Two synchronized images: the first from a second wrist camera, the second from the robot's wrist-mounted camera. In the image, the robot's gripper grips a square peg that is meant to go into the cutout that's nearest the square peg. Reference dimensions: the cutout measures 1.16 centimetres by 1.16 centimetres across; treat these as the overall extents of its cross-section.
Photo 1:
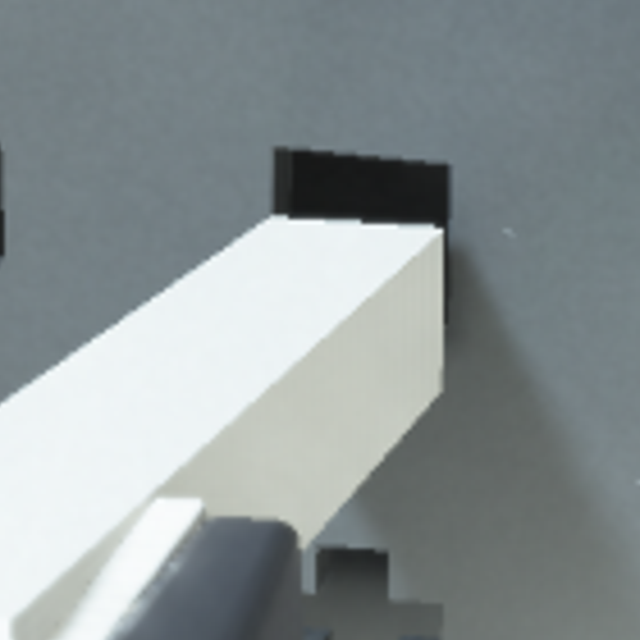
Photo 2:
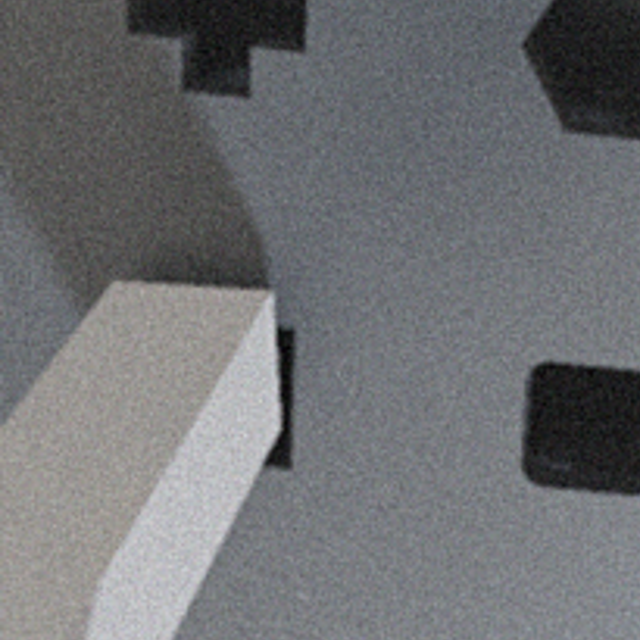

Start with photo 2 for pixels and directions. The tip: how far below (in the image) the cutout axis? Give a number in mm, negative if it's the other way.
-3.8
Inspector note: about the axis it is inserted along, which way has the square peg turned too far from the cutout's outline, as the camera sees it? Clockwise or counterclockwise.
counterclockwise
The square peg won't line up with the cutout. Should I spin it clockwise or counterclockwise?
Spin it 2° clockwise.
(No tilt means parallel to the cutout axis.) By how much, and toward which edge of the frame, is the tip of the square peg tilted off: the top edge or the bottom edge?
6° toward the top edge
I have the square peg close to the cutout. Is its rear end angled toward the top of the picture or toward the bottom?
Bottom
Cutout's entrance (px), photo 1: (360, 239)
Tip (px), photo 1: (357, 304)
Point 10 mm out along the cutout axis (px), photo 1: (317, 289)
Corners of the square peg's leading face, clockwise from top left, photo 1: (270, 217), (444, 228), (441, 390), (270, 380)
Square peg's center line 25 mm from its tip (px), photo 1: (234, 414)
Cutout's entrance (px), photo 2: (214, 392)
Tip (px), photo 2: (198, 356)
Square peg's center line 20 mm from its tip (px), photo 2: (117, 484)
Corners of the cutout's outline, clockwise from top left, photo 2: (136, 312), (293, 328), (290, 468), (137, 453)
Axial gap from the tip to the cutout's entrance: 2.5 mm
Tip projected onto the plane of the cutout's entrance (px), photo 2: (207, 344)
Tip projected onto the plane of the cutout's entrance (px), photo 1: (367, 291)
